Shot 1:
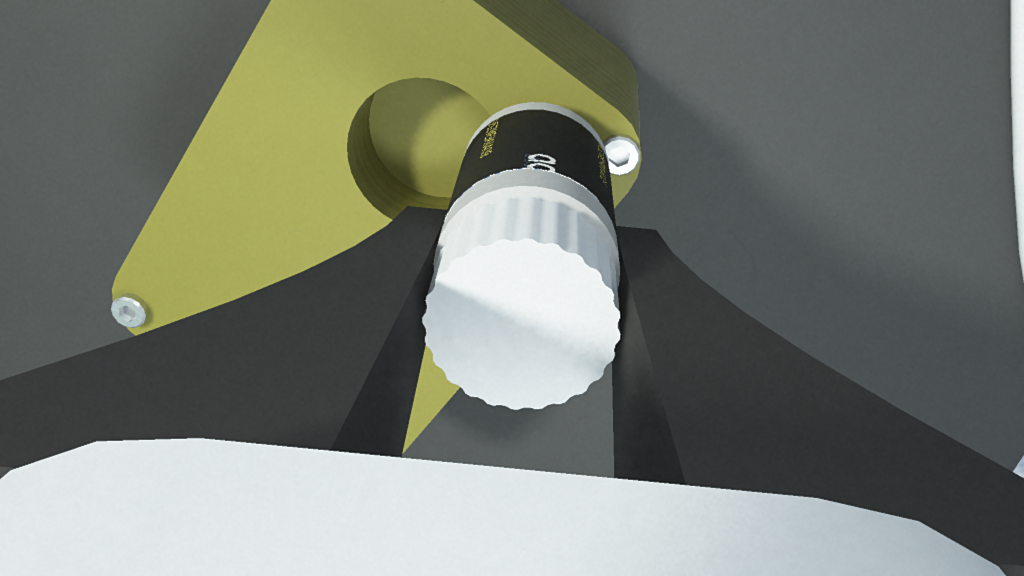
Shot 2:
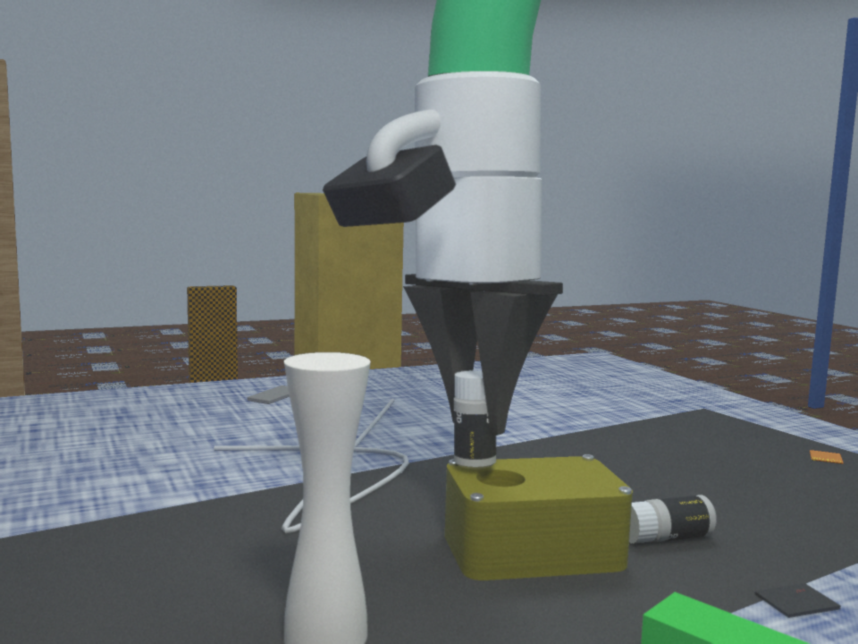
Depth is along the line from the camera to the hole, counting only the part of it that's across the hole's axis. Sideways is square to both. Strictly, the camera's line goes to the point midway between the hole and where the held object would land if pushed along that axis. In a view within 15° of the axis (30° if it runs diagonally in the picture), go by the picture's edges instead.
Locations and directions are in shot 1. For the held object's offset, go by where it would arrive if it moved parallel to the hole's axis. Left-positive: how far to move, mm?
17.9 mm
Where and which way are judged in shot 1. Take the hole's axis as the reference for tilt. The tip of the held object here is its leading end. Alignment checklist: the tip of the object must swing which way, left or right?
right
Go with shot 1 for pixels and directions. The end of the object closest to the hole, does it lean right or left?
It leans left.
